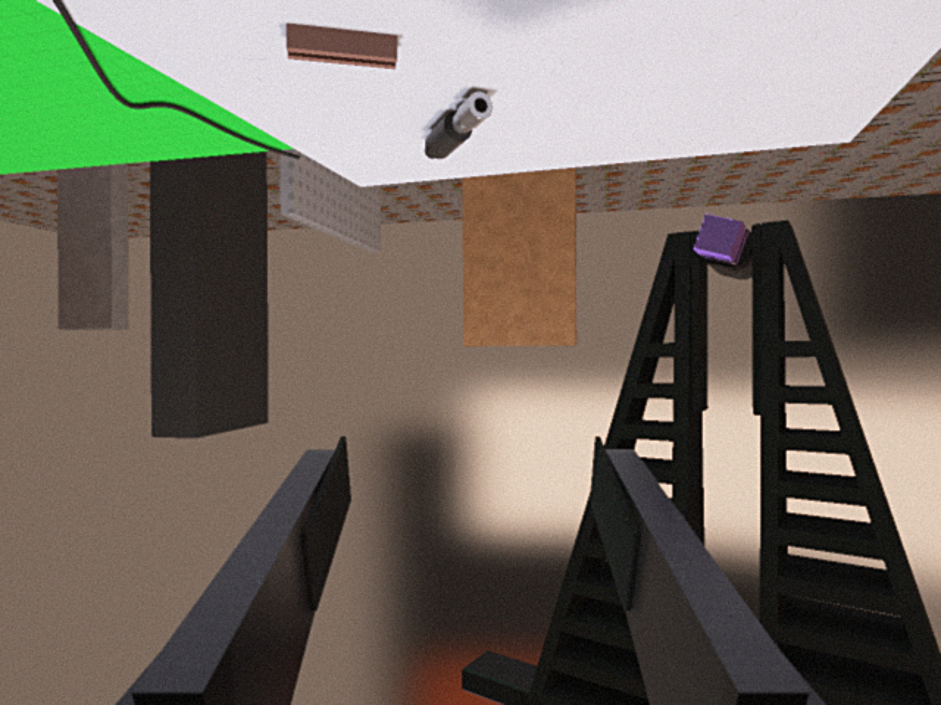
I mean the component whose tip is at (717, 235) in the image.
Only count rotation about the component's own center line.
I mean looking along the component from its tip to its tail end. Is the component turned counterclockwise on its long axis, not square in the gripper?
no
